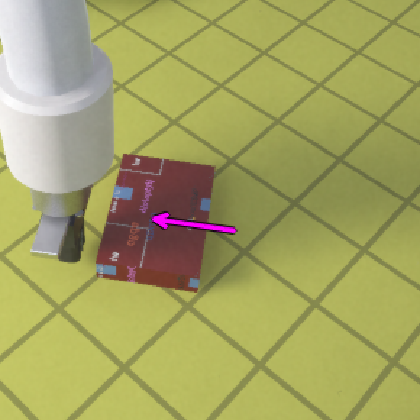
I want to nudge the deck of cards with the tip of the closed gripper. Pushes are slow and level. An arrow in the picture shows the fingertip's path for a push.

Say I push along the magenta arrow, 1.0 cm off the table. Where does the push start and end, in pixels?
From (233, 230) to (154, 219)

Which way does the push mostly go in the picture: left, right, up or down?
left

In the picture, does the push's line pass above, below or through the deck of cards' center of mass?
Through it

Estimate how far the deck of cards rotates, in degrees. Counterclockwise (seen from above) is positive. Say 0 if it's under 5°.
0
